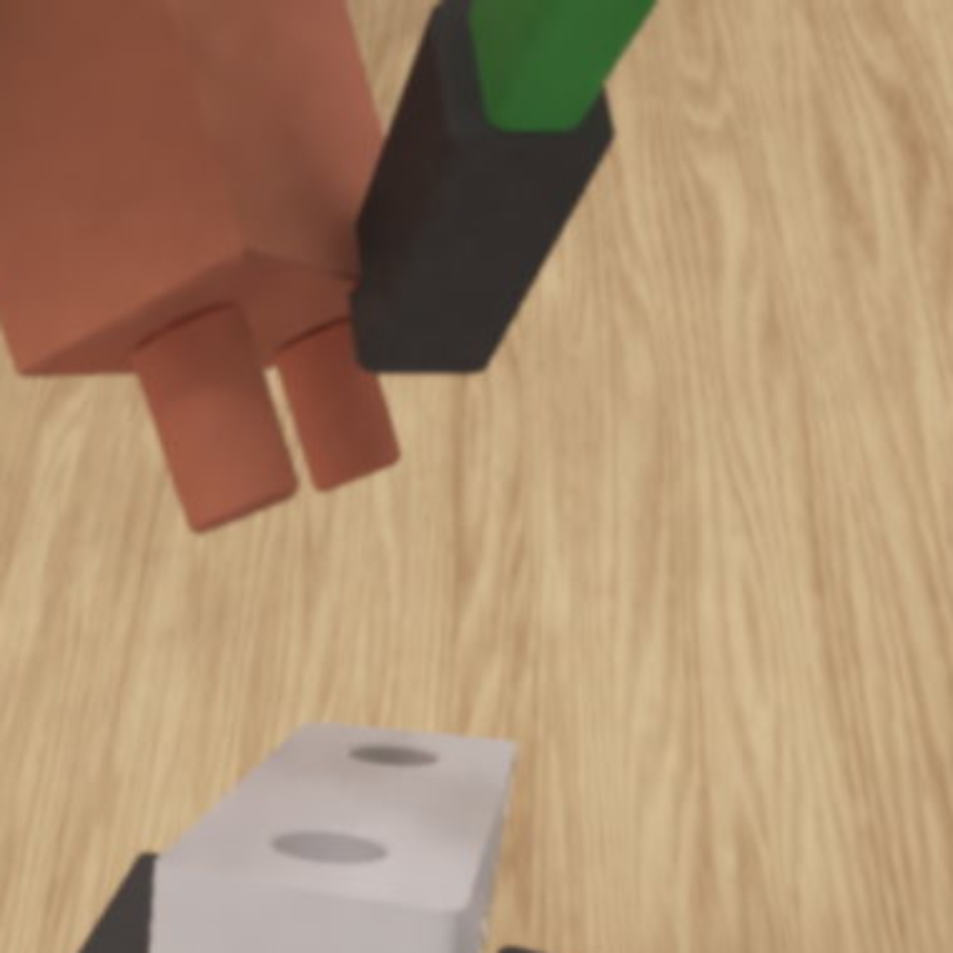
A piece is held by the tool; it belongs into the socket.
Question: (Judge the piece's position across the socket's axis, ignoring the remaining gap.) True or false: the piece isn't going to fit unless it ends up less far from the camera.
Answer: False
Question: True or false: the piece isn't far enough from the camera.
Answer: True
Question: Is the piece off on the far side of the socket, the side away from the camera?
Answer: No
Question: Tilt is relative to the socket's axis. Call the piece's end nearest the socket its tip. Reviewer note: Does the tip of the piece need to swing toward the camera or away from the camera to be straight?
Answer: The tip needs to swing 3° away from the camera.
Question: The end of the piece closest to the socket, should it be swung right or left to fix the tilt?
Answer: It should be swung left.
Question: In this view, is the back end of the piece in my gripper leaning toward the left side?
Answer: Yes
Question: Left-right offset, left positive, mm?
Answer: 6.9 mm
